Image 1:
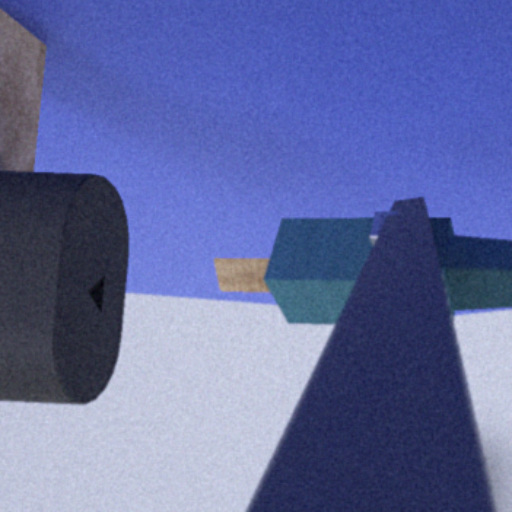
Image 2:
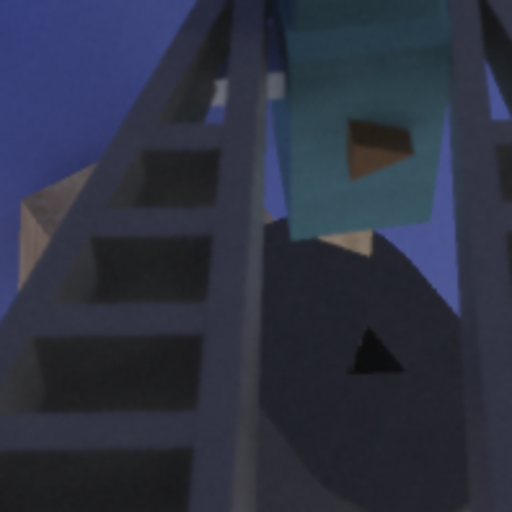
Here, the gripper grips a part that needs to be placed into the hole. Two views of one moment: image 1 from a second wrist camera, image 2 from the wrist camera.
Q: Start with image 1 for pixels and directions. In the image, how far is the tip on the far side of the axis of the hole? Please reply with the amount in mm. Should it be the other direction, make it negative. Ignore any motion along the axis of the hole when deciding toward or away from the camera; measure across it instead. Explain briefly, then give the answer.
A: Image 1: tip at (220, 270), hole at (98, 293)
Image 2: tip at (346, 232), hole at (373, 357)
Let g be the gap along the axis, d the offset away from image 1's camera, and s the offset downward in image 1
s ≈ -4.6 mm
In image 1 it looks 17.6 mm out along the axis: 0.91 g + 0.41 d + 0.01 s = 17.6
In image 2 it looks 9.7 mm out along the axis: 0.52 g + 0.75 d - 0.4 s = 9.7
Solving: g = 21.3 mm, d = -4.3 mm
So: -4.3
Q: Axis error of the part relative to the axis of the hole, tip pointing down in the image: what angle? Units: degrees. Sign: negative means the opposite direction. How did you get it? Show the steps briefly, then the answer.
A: Tip at (220, 270)
30 mm back along its center line: (405, 272)
If it were straight, that would be at (410, 278)
The difference has a component of 4.7 px up in the image
At about 6.54 px/mm, that's 4.7 / 6.54 = 0.7 mm
Its rear end leans asin(0.7 / 30) = 1° that way, so its tip points down in the image
So: 1
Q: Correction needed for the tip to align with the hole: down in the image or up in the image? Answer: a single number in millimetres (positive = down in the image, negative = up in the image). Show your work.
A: Tip at (220, 270), hole at (98, 293)
Gap along the axis ≈ 21.4 mm
Pushed straight in, it lands at (86, 264)
Its miss has a component of 28.3 px up in the image
Scale that way ≈ 6.21 px/mm
Offset = 28.3 / 6.21 = 4.6 mm
So: 4.6
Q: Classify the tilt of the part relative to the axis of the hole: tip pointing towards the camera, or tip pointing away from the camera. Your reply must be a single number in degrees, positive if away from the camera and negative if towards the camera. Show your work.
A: If it were straight, the part would be seen about 73° from end-on
It's seen about 63° from end-on
Its rear end leans 73 - 63 = 10° towards the camera, so its tip points away from the camera
So: 10
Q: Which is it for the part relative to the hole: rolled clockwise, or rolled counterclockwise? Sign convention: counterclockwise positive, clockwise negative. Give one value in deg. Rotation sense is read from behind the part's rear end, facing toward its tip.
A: -28
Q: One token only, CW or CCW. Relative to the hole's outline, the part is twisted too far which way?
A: CW
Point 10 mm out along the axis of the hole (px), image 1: (158, 296)
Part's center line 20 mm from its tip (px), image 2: (353, 115)
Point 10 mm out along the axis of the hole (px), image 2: (391, 305)
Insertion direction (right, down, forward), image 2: [-0.18, 0.64, 0.74]
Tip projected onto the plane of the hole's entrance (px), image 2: (311, 350)
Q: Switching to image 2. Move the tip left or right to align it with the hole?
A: Right
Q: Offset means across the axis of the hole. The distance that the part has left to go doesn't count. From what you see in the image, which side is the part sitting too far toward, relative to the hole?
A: The left
